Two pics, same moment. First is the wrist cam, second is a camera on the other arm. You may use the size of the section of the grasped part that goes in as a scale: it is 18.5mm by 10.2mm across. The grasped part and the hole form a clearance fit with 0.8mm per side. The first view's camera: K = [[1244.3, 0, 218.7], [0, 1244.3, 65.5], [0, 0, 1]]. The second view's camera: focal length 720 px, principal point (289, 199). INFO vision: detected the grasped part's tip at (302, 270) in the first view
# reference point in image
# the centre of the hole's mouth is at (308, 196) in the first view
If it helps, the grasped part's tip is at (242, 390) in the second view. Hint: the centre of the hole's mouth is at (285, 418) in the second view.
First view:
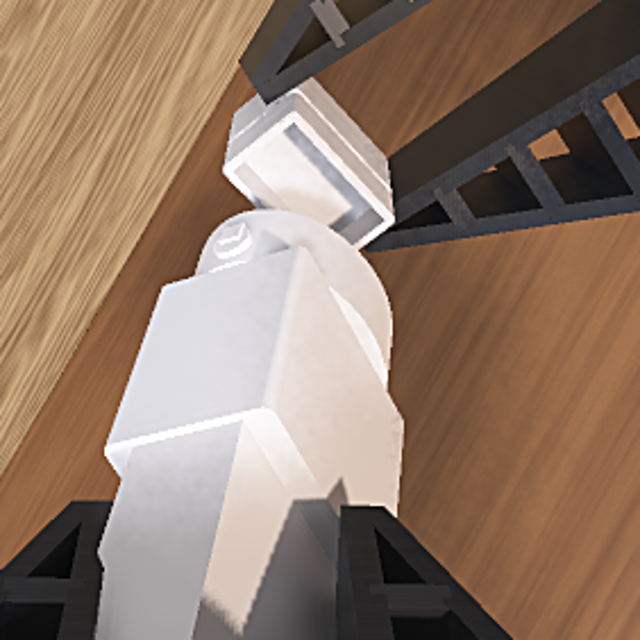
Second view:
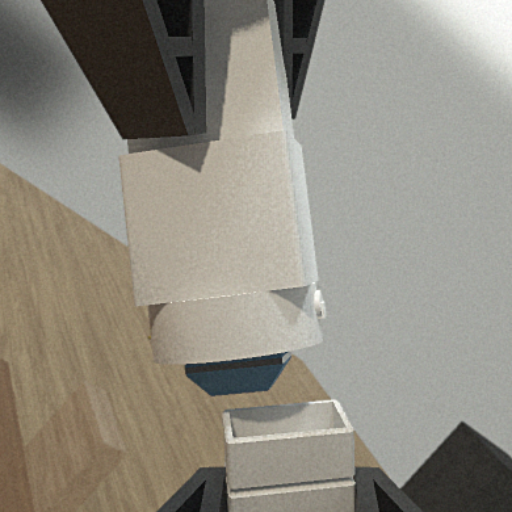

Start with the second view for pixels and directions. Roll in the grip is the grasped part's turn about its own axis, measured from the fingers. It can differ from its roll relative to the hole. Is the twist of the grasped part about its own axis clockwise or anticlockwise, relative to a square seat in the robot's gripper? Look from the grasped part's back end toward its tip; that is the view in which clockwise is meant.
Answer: anticlockwise
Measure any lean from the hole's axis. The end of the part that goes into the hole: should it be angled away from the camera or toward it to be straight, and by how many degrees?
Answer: Away from the camera, 11.5°
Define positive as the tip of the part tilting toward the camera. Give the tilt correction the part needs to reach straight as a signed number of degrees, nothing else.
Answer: -11.5
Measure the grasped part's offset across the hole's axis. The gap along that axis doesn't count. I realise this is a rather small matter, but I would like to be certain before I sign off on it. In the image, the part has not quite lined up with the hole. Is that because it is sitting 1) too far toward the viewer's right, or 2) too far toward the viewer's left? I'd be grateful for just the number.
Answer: 2
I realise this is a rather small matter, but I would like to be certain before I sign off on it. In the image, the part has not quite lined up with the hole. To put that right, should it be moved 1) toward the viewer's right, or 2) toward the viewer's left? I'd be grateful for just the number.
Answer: 1
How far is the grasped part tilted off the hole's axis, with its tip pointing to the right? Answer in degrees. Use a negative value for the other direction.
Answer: +4.7
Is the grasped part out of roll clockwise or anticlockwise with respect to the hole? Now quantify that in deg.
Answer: clockwise, 16.5 deg
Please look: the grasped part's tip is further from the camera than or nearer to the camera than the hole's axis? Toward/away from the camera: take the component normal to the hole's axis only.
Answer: further
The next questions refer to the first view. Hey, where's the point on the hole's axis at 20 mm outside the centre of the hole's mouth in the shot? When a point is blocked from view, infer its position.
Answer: (307, 260)
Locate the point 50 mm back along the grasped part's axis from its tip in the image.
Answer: (243, 552)
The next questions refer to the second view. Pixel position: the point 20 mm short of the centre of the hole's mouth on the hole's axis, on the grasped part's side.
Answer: (282, 312)
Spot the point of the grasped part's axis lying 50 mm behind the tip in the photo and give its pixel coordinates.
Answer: (212, 133)
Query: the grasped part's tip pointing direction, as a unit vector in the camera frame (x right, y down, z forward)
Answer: [0.12, 0.99, -0.08]
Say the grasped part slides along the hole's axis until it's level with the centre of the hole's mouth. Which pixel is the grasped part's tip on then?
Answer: (243, 406)
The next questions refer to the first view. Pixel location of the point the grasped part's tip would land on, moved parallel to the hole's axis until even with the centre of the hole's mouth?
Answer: (302, 260)
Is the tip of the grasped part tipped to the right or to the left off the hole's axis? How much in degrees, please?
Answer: right, 6.2 deg
